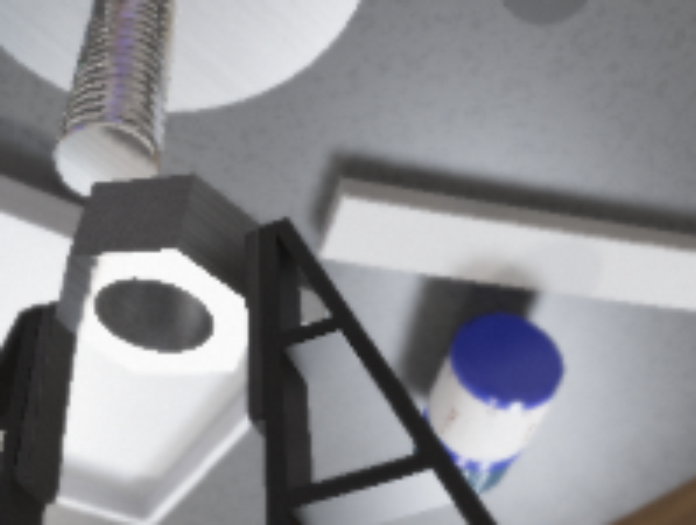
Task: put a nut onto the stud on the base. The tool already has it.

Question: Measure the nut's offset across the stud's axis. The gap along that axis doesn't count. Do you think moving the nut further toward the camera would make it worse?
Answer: No
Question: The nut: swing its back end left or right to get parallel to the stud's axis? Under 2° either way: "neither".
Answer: right
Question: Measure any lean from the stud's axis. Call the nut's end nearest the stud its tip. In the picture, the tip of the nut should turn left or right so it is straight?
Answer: left
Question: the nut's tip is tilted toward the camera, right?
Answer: yes
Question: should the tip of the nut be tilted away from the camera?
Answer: yes
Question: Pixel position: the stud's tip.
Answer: [106, 164]
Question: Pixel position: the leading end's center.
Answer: [173, 241]
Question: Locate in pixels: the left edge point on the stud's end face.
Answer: [57, 157]
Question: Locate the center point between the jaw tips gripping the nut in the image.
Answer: [158, 281]
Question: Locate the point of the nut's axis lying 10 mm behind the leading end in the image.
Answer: [158, 296]
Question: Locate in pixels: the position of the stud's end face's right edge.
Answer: [155, 171]
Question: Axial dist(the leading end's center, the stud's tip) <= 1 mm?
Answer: no
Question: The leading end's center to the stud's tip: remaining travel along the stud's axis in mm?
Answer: 11 mm
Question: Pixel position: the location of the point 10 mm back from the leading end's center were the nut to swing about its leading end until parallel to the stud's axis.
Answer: [168, 293]
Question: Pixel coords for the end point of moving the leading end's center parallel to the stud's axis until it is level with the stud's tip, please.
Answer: [178, 190]
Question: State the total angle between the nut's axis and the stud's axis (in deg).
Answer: 8
